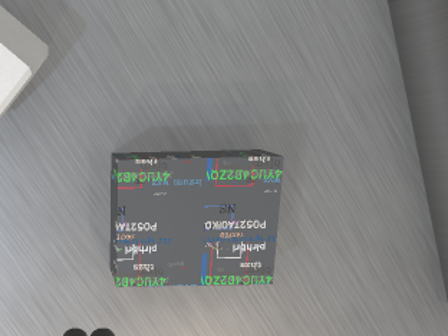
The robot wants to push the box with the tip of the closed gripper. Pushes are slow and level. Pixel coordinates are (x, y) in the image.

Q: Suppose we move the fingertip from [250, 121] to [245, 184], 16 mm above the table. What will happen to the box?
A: It slides, and turns clockwise by about 15° (seen from above).

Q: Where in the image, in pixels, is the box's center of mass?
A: [189, 217]
